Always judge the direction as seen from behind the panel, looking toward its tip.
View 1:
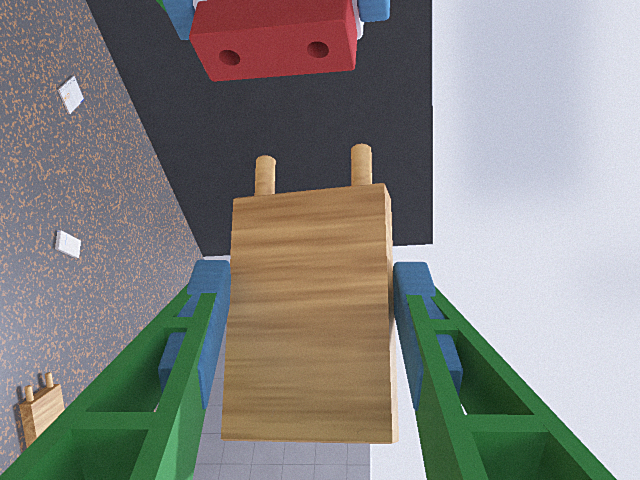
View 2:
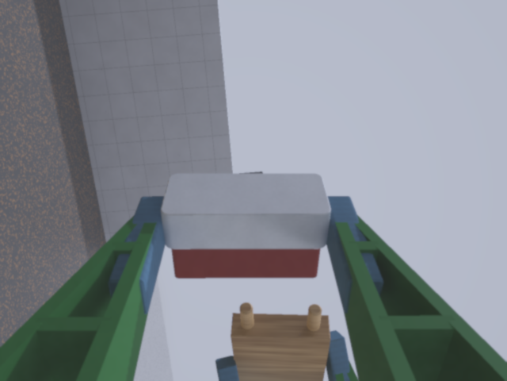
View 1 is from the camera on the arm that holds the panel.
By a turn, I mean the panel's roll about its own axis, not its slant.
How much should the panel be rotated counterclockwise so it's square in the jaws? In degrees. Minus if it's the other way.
-16.2
